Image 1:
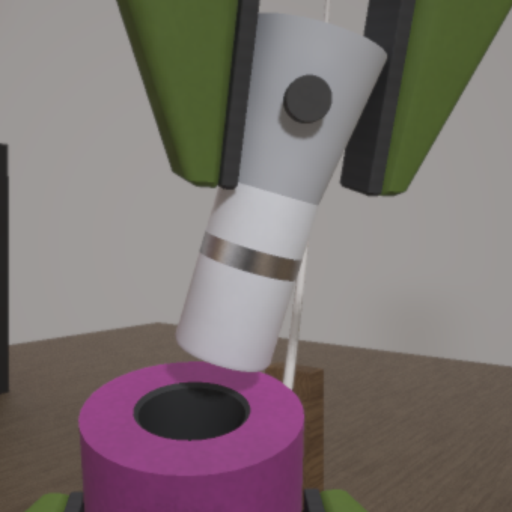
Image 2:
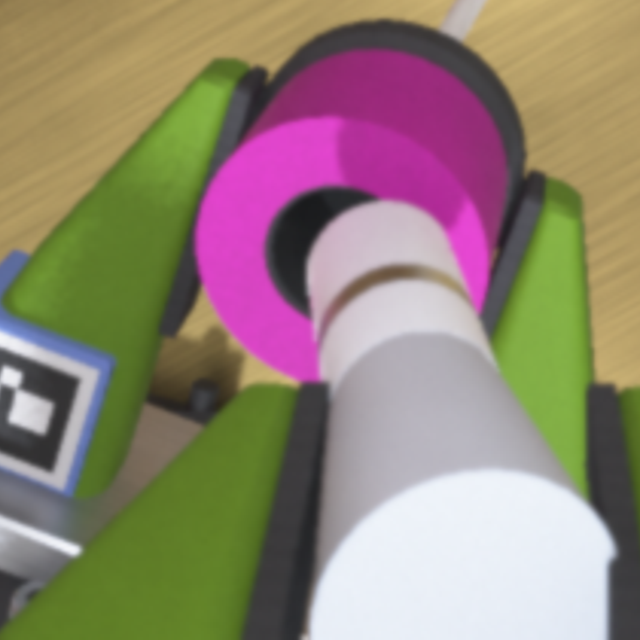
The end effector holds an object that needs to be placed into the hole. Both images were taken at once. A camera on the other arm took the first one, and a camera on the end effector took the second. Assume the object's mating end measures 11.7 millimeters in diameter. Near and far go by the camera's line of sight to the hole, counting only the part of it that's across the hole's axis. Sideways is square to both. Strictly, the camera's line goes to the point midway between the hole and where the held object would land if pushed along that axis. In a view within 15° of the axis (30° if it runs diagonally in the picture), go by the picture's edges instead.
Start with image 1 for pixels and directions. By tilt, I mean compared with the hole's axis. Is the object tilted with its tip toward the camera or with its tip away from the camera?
It's tilted 6.5° with its tip toward the camera.

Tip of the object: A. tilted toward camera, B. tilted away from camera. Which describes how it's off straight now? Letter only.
A

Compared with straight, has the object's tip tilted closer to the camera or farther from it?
Closer to the camera.

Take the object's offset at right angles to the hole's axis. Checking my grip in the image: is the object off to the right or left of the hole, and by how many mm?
Right, 3.5 mm

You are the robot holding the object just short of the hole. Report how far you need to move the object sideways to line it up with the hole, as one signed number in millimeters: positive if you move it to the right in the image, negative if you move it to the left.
-3.5 mm

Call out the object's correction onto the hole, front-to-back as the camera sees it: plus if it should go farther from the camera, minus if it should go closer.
-3.7 mm

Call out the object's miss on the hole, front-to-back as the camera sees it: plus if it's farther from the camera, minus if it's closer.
+3.7 mm

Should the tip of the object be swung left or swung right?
It should be swung right.
